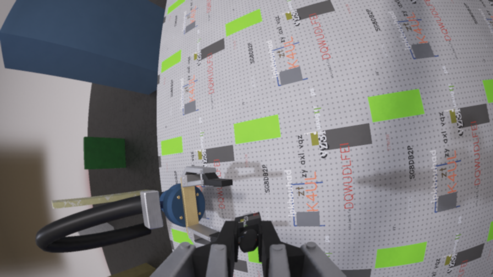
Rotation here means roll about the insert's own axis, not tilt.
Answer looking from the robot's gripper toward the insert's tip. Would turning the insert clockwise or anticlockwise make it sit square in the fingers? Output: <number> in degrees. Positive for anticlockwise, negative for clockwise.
-14.6
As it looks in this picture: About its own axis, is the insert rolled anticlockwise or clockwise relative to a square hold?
Anticlockwise
